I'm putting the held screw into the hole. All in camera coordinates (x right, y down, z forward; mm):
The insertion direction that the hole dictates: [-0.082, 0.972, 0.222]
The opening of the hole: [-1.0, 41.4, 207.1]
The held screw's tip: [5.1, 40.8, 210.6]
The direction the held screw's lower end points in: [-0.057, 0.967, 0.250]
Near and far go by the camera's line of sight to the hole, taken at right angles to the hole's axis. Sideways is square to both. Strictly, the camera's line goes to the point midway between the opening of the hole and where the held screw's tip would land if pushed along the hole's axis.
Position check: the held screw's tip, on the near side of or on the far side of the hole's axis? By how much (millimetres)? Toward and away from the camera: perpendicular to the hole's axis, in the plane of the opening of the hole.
far side, 3.9 mm

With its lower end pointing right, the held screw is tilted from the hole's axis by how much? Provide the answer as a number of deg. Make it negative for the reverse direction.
1

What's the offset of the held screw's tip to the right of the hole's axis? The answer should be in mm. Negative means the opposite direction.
5.8

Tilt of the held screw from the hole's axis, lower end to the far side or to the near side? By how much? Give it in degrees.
far side, 2 degrees
